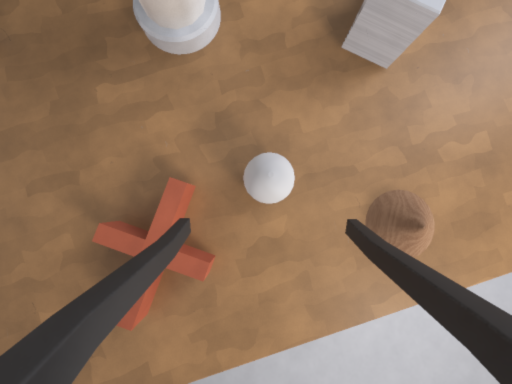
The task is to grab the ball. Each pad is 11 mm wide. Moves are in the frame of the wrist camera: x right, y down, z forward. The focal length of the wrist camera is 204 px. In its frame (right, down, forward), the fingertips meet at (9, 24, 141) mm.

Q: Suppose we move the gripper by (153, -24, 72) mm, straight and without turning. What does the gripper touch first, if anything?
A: Nothing

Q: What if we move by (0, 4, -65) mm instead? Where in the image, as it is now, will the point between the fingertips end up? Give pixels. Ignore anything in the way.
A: (279, 266)

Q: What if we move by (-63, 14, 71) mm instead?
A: (204, 228)

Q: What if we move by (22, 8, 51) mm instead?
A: (288, 225)

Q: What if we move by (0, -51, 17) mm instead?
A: (267, 156)

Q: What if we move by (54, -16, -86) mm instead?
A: (484, 221)

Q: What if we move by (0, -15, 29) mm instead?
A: (266, 202)

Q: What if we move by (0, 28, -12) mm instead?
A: (269, 273)

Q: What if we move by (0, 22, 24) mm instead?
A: (266, 248)
